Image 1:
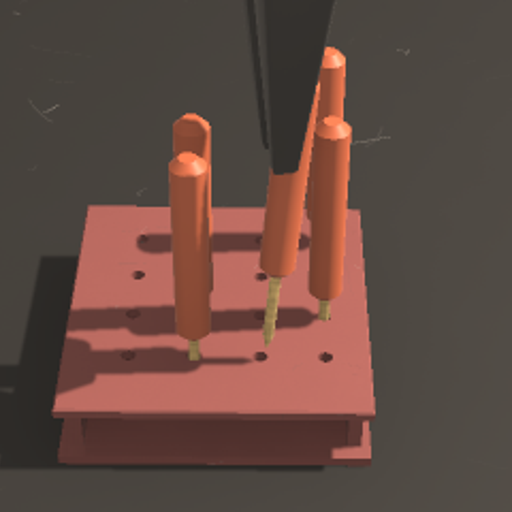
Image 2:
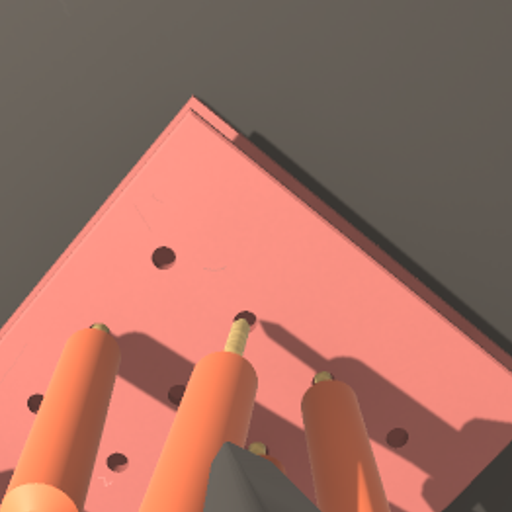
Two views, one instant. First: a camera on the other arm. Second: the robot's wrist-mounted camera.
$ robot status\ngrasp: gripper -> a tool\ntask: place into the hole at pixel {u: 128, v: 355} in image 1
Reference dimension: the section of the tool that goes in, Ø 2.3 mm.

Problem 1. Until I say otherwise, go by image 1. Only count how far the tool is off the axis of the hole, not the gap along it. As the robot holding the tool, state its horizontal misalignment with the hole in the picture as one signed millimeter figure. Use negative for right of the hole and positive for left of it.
-29.1 mm

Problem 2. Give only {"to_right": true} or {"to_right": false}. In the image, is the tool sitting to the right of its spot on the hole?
{"to_right": true}

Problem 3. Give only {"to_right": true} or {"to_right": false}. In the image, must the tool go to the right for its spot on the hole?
{"to_right": false}

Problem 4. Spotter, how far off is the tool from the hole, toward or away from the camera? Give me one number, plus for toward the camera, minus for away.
+2.9 mm

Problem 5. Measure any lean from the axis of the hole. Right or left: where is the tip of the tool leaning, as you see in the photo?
left

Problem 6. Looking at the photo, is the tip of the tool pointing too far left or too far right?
It's pointing too far left.

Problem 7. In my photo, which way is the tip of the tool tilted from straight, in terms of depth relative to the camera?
Toward the camera

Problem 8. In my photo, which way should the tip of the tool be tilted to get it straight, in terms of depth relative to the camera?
Away from the camera
